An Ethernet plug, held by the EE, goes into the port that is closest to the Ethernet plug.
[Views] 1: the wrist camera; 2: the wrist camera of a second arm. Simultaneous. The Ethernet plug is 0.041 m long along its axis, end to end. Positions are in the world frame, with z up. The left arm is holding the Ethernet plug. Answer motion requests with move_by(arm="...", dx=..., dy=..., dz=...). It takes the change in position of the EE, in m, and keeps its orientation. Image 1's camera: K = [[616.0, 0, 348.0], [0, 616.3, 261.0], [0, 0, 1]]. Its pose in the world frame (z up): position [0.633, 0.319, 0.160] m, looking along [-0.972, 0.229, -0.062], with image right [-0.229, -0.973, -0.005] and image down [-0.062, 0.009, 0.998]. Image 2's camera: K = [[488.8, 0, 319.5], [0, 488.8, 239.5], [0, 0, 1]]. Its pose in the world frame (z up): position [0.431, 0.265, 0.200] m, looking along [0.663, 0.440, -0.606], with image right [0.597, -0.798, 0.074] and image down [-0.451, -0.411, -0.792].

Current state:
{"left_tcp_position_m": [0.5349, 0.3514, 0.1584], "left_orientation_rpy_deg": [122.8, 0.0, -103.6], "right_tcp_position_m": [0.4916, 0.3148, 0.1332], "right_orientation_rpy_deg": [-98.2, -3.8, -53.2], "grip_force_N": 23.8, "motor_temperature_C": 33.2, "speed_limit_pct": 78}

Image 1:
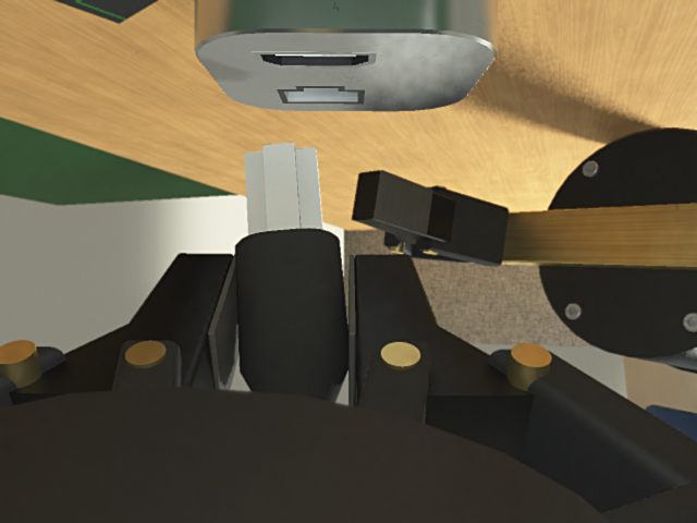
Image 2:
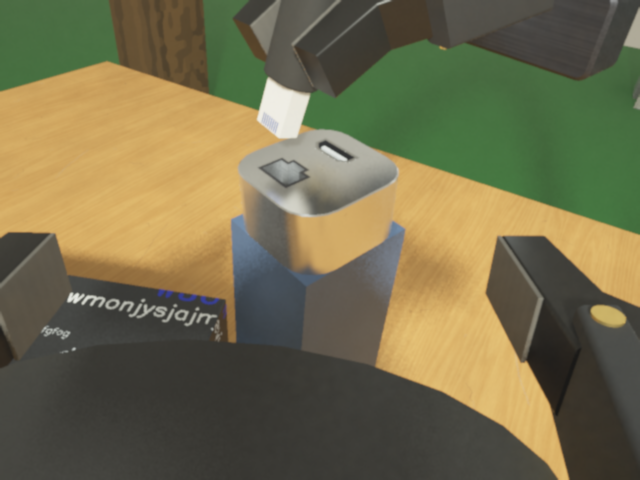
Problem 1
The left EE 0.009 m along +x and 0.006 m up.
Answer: move_by(arm="left", dx=0.0090, dy=0.0000, dz=0.0060)
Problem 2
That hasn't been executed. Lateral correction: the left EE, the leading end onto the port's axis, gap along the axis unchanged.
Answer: move_by(arm="left", dx=-0.0040, dy=-0.0057, dz=-0.0002)
